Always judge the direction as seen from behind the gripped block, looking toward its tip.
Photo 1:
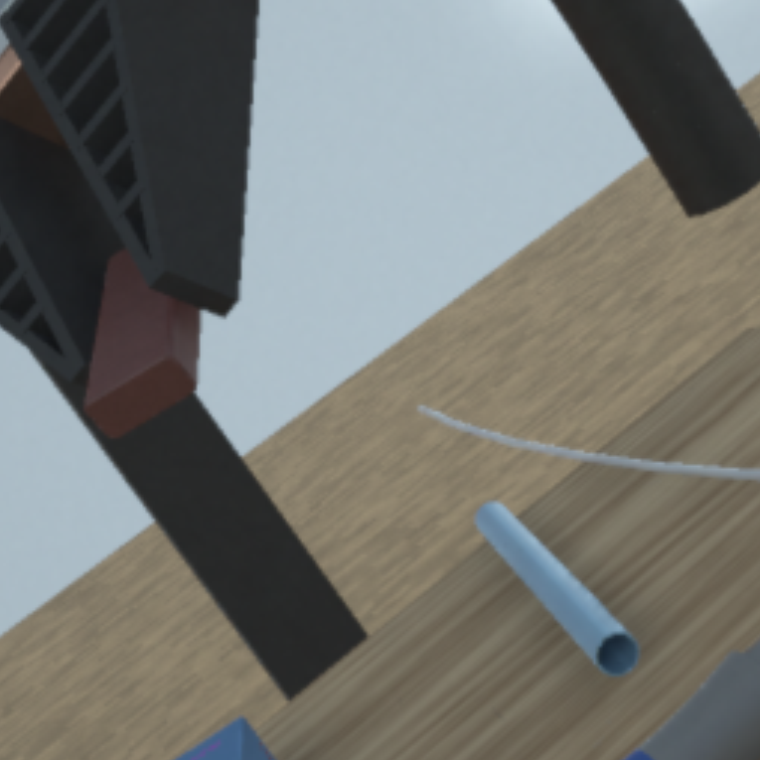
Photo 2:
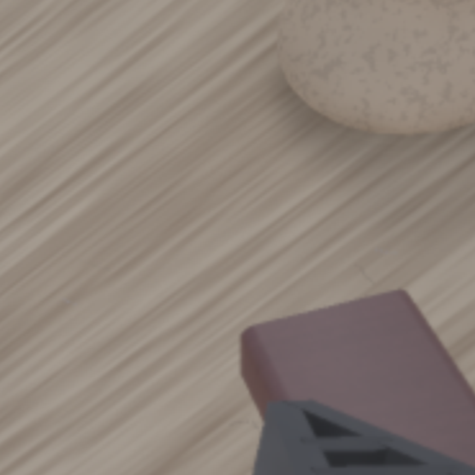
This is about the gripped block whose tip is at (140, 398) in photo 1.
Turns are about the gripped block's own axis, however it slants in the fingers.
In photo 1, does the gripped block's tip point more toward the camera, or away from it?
toward
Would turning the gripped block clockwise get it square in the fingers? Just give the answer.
yes
